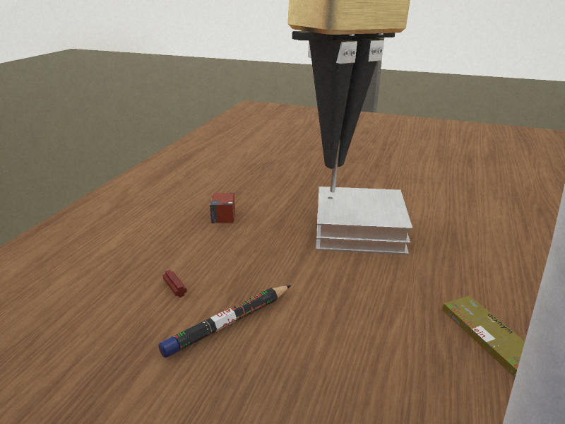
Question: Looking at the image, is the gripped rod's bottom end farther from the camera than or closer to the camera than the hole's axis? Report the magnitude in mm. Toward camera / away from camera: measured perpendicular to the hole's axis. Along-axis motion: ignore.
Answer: Unclear from this view: somewhere between 1.0 mm closer and 9.0 mm farther. I'd look again from closer, or from another side.
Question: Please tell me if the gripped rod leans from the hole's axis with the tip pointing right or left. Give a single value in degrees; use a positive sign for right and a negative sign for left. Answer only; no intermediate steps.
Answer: -2
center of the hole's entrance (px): (330,197)
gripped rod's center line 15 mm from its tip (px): (333,177)
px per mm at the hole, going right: 1.0
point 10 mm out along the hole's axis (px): (330,188)
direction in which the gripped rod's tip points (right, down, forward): [-0.04, 0.90, 0.44]
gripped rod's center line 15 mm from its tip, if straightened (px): (333,178)
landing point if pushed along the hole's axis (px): (332,196)
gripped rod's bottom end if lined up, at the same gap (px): (330,192)
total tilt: 3°
